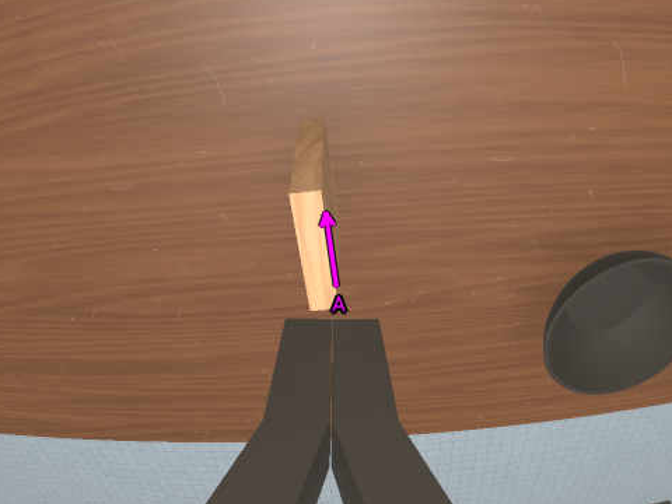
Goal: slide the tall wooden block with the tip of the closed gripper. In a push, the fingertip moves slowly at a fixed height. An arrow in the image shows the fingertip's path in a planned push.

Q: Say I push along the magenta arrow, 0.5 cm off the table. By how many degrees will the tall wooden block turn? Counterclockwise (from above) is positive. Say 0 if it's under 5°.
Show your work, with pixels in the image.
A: The push goes from (336, 285) to (325, 213).
In the image, it goes mostly up.
The center of mass is at (317, 206). Projected to the push's height, it's at (319, 173).
The push's line passes through the center of mass.
Pushing up, through the center of mass, slides it with almost no turn.
Answer: 0
